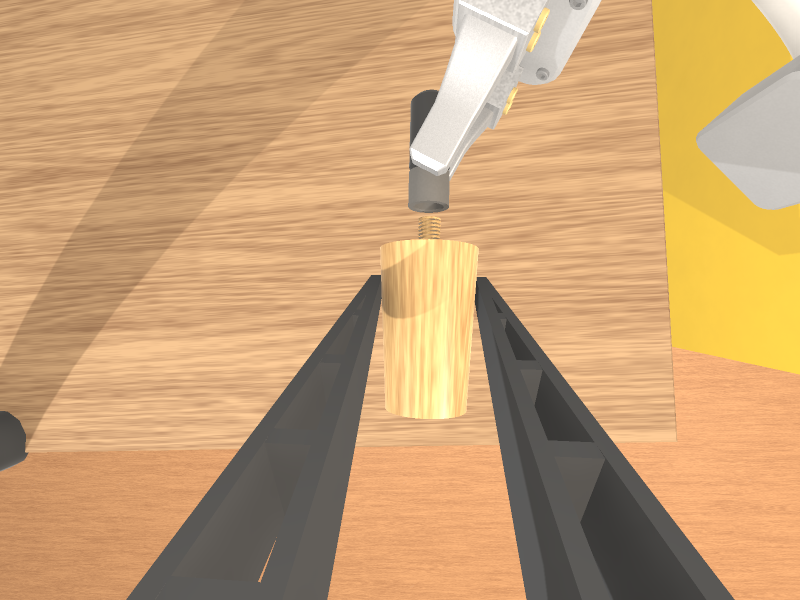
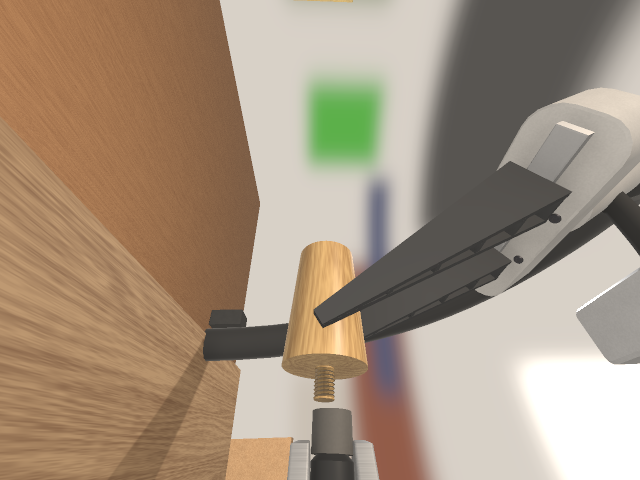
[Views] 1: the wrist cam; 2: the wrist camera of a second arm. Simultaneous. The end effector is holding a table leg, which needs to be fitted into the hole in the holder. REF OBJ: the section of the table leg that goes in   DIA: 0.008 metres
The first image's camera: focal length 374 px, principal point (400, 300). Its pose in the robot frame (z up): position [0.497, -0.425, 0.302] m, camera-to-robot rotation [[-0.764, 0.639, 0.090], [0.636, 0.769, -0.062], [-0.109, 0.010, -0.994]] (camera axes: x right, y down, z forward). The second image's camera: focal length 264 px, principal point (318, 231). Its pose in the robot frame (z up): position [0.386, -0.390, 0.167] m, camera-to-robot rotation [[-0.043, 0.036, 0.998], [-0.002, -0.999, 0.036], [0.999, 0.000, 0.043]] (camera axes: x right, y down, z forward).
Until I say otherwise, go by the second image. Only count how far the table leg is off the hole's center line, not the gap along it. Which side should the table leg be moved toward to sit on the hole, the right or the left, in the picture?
right

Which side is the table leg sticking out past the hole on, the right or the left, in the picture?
left

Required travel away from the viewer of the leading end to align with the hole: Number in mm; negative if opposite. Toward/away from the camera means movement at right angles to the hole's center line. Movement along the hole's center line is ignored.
0.5

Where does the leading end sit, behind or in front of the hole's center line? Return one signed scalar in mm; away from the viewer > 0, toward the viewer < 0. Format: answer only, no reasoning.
-0.5

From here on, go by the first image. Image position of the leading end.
(429, 218)

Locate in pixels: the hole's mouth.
(428, 207)

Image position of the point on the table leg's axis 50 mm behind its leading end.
(426, 365)

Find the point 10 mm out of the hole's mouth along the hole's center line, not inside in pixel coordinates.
(427, 236)

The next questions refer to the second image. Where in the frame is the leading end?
(324, 400)

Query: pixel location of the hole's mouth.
(332, 411)

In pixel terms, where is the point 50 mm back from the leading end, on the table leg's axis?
(325, 281)

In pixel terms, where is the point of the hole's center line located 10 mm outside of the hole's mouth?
(332, 379)

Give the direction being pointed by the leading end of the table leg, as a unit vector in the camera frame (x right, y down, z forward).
[-0.03, 0.73, -0.68]

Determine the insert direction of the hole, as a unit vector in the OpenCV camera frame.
[-0.03, 0.73, -0.68]

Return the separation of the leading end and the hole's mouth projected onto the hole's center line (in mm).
3.2 mm

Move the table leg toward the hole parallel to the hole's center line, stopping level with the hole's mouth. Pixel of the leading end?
(323, 411)

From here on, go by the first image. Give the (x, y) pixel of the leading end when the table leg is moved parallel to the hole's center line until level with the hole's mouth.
(429, 209)

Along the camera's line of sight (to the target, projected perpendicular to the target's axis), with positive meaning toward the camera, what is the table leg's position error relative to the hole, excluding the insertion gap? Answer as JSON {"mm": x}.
{"mm": -2.9}

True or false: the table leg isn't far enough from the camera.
False
